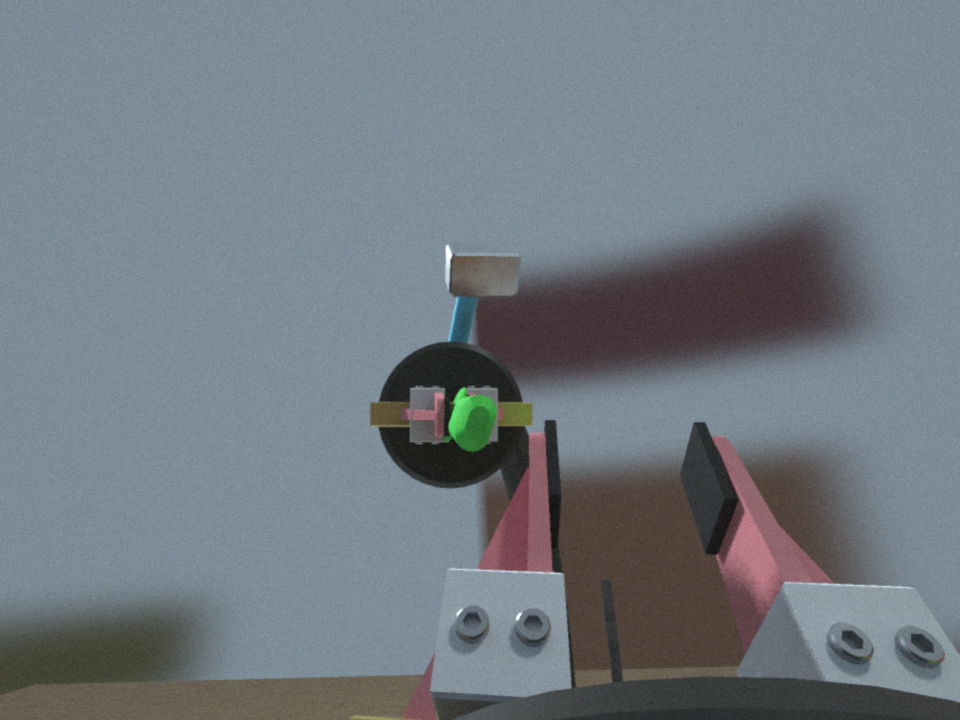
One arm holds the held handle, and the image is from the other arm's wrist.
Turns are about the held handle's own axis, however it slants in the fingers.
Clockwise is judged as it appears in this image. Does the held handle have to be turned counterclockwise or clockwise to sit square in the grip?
Counterclockwise
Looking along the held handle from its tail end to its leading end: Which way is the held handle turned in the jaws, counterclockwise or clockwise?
Counterclockwise
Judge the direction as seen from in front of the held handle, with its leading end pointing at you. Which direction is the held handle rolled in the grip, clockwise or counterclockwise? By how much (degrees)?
Clockwise, 18.6 deg
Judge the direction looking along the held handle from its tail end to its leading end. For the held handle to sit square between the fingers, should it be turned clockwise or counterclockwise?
Clockwise
